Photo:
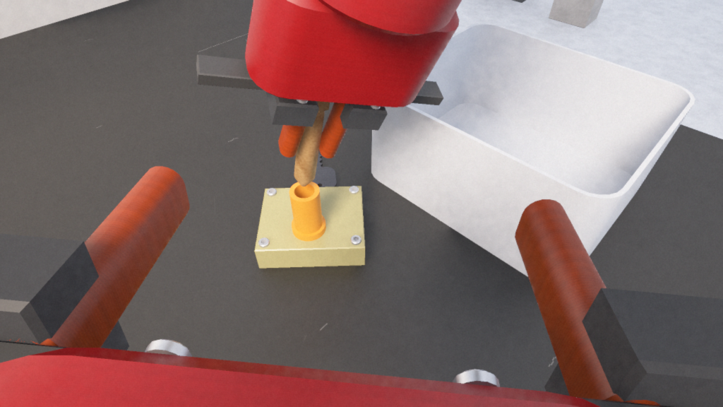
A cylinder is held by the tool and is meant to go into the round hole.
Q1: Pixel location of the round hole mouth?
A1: (304, 190)
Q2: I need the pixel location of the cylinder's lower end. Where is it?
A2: (303, 184)
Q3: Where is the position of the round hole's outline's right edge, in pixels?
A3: (314, 189)
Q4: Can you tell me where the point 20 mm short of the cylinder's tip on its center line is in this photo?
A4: (306, 158)
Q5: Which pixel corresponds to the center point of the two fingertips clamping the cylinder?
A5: (307, 148)
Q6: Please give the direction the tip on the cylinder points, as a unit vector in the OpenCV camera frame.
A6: [-0.18, 0.67, 0.72]
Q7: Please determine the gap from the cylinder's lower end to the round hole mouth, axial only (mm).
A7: 5.5
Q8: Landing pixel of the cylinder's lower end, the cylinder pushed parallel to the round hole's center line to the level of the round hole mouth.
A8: (304, 190)
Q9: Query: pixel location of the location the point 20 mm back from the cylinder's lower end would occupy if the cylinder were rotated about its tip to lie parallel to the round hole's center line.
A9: (300, 157)
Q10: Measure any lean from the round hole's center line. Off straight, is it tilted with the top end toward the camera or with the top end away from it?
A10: Top toward
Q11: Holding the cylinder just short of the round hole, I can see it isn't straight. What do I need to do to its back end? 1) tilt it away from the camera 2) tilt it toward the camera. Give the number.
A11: 1
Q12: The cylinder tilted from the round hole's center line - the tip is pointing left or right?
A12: left
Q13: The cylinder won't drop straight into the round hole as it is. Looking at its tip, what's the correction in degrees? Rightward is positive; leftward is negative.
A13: +10°
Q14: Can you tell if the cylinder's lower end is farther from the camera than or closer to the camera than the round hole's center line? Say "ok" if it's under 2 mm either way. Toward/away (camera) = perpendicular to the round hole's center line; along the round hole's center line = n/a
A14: ok
